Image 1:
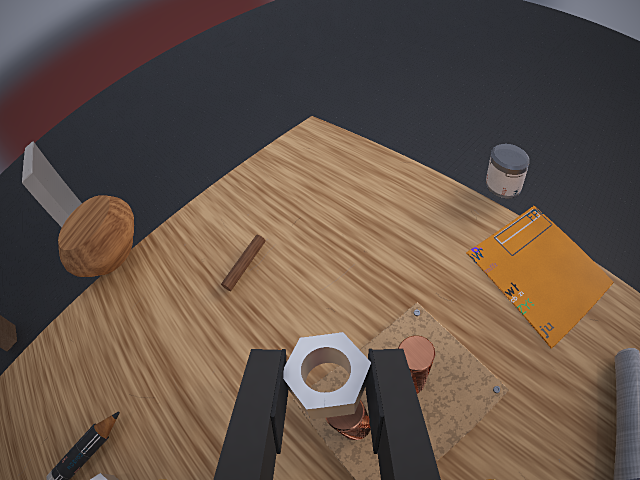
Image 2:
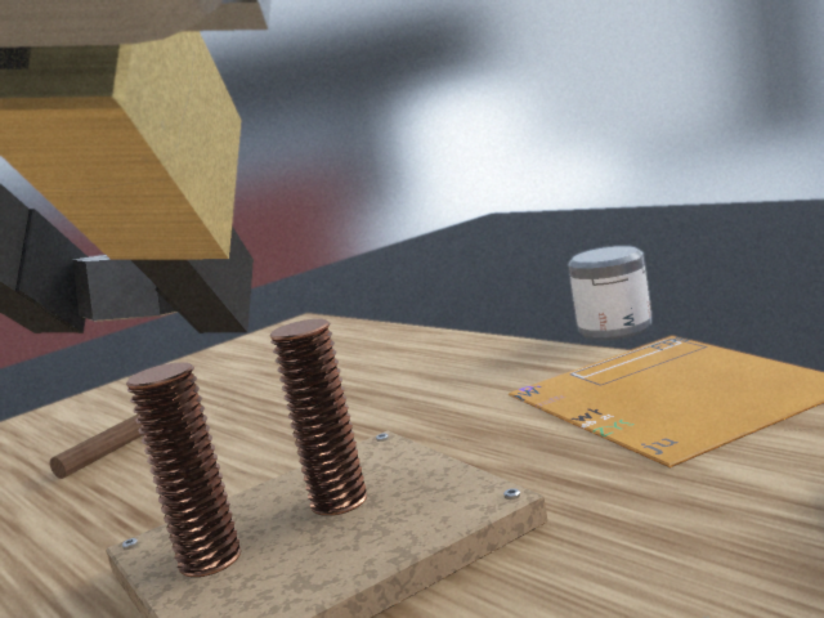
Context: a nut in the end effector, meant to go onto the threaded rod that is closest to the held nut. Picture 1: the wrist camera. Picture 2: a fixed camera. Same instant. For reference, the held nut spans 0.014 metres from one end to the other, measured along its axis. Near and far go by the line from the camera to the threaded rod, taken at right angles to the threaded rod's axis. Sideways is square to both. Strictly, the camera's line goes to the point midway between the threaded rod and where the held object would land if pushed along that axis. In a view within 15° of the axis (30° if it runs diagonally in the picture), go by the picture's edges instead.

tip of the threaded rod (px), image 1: (344, 411)
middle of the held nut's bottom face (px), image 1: (328, 383)
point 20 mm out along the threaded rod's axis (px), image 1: (336, 401)
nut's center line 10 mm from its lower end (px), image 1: (326, 373)
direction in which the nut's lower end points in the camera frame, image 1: [0.08, 0.69, 0.72]
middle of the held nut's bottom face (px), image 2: (141, 311)
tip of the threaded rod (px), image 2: (159, 372)
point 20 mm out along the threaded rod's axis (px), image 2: (136, 290)
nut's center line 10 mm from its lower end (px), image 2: (136, 269)
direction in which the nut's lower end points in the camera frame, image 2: [0.07, 0.99, 0.14]
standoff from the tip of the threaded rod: 14 mm
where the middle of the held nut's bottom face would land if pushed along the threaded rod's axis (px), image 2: (156, 364)
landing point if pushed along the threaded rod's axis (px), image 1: (334, 391)
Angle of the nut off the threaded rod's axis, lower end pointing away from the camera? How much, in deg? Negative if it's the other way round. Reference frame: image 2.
-3
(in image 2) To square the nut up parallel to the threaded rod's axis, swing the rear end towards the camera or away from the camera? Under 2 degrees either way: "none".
towards
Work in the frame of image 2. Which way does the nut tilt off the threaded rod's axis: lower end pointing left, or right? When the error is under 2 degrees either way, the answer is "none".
left
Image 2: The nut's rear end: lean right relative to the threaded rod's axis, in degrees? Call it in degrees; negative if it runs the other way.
8
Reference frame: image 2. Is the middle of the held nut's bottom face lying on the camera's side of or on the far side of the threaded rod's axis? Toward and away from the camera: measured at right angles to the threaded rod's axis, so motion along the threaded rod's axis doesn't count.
far side
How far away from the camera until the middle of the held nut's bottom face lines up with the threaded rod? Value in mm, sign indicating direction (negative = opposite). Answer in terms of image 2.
-9
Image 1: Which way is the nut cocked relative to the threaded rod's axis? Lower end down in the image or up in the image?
down
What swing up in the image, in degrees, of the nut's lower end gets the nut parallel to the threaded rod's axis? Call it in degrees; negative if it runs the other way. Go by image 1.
6
